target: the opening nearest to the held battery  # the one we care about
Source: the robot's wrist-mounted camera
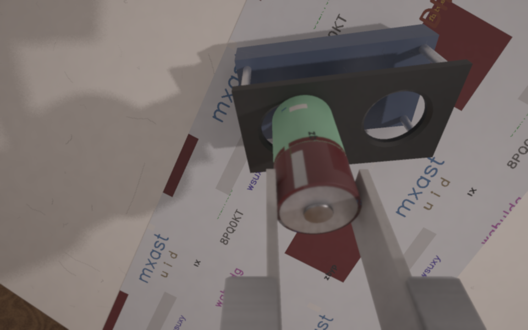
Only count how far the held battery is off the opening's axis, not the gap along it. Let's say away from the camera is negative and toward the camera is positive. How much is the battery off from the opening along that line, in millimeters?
+5.3 mm
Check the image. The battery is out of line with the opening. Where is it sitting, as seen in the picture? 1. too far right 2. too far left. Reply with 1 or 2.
1
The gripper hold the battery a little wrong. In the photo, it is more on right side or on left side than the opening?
Right side
